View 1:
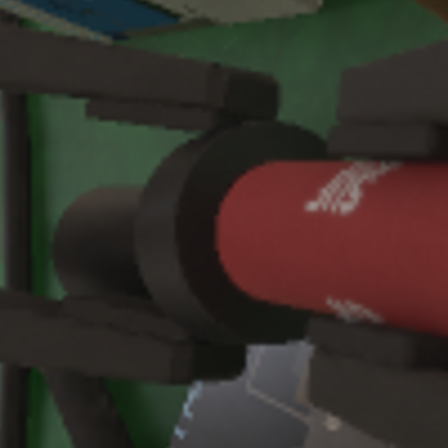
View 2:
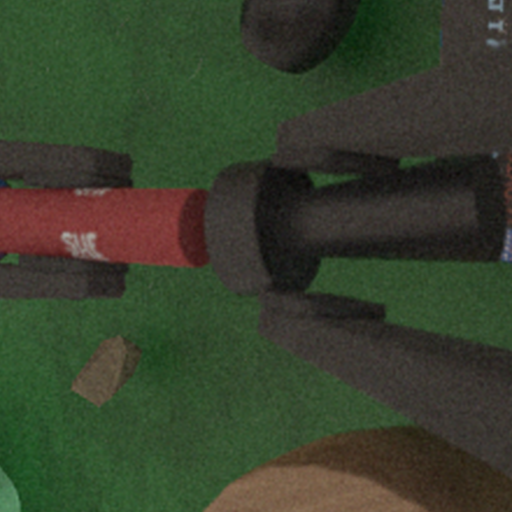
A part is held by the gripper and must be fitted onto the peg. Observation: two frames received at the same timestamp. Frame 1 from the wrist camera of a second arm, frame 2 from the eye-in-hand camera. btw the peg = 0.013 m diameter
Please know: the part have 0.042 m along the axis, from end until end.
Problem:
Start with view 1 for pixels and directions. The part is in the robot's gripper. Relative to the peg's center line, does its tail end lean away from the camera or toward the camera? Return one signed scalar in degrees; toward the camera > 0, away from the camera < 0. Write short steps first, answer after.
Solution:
Leading end at (275, 232)
30 mm back along its center line: (152, 247)
If it were straight, that would be at (164, 220)
The difference has a component of 9.5 px toward the camera
At about 8.26 px/mm, that's 9.5 / 8.26 = 1.2 mm
Its tail end leans asin(1.2 / 30) = 2° that way, so its leading end points away from the camera
=> +2

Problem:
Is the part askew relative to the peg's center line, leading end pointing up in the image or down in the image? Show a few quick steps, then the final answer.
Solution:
Leading end at (275, 232)
30 mm back along its center line: (152, 247)
If it were straight, that would be at (164, 220)
The difference has a component of 27.3 px down in the image
At about 8.83 px/mm, that's 27.3 / 8.83 = 3.1 mm
Its tail end leans asin(3.1 / 30) = 6° that way, so its leading end points up in the image
=> Up

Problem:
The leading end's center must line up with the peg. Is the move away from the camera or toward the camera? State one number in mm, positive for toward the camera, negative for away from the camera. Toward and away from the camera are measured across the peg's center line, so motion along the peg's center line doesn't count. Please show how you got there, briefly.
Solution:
View 1: leading end at (275, 232), peg at (281, 232)
View 2: leading end at (242, 229), peg at (200, 228)
Let g be the gap along the axis, d the offset away from view 1's camera, and s the offset downward in view 1
s ≈ 0.0 mm
In view 1 it looks 0.6 mm out along the axis: 0.42 g - 0.91 d = 0.6
In view 2 it looks 6.8 mm out along the axis: 0.83 g + 0.56 d + 0.02 s = 6.8
Solving: g = 6.6 mm, d = 2.4 mm
=> +2.4
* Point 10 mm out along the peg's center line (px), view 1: (238, 227)
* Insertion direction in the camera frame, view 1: [0.36, 0.01, -0.93]
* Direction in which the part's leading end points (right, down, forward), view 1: [0.41, -0.09, -0.91]
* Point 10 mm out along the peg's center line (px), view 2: (253, 229)
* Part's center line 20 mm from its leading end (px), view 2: (353, 219)
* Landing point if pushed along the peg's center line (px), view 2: (208, 228)
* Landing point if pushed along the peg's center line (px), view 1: (304, 234)
